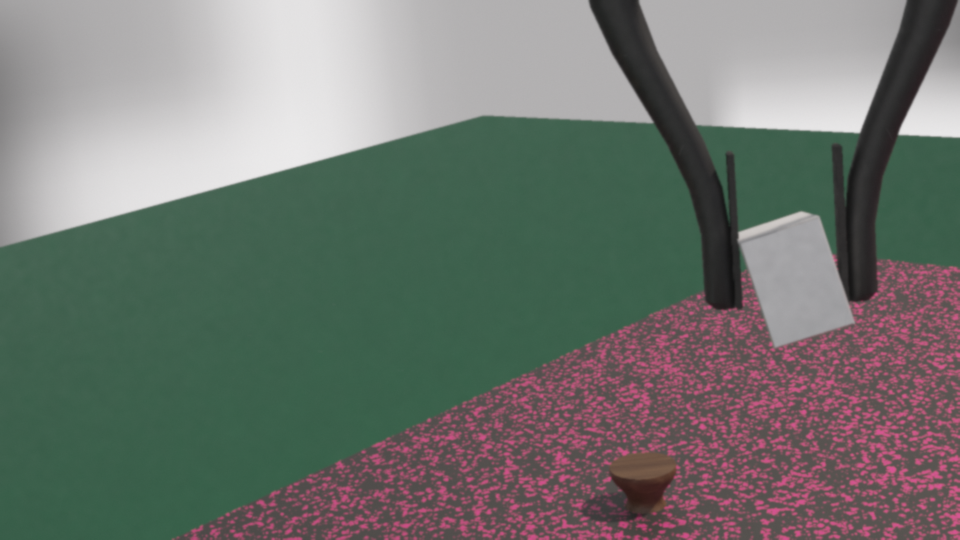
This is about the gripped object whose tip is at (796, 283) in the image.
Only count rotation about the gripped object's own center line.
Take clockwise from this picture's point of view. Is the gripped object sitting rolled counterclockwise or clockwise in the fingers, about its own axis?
Counterclockwise

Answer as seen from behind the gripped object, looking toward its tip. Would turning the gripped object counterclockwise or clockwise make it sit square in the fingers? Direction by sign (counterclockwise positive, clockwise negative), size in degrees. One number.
14.7

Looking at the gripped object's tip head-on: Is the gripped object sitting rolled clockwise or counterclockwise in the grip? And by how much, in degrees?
Counterclockwise, 14.7 deg
